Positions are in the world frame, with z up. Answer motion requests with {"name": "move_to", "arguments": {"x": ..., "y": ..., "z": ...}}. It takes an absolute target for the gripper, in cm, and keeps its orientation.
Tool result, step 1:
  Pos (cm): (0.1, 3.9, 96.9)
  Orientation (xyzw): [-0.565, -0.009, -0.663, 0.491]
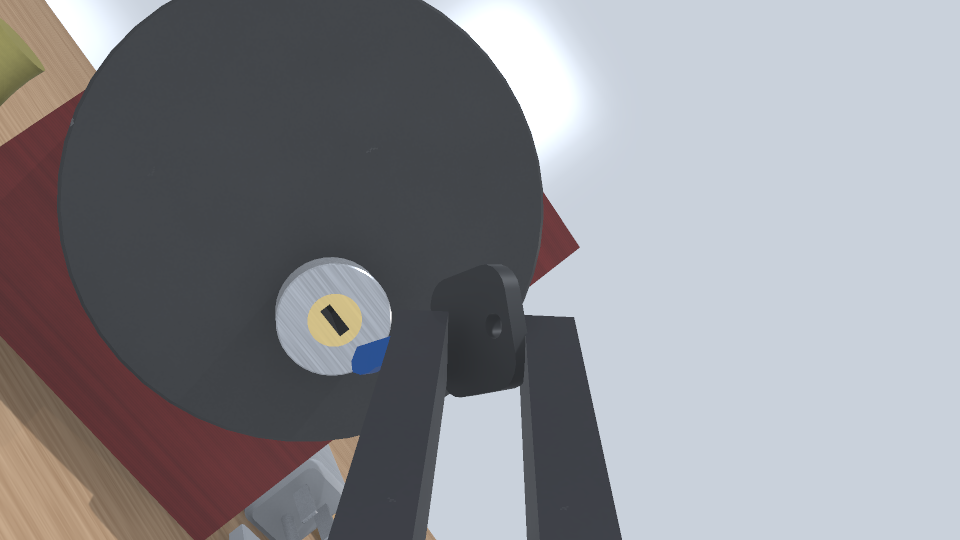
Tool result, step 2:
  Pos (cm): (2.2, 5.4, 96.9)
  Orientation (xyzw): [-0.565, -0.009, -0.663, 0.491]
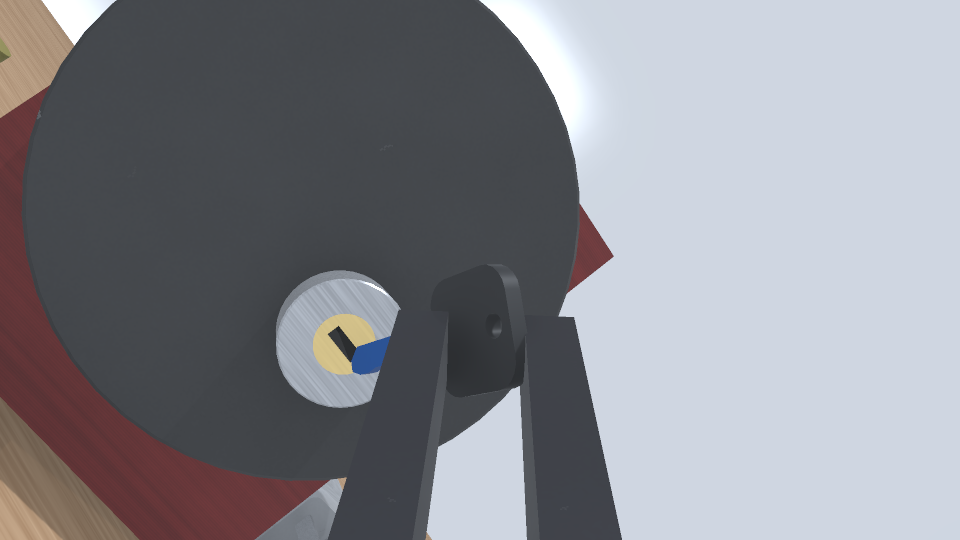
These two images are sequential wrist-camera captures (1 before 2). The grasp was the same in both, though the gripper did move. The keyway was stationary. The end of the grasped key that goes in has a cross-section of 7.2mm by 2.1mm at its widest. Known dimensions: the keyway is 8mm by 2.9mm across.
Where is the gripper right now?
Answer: (2.2, 5.4, 96.9)
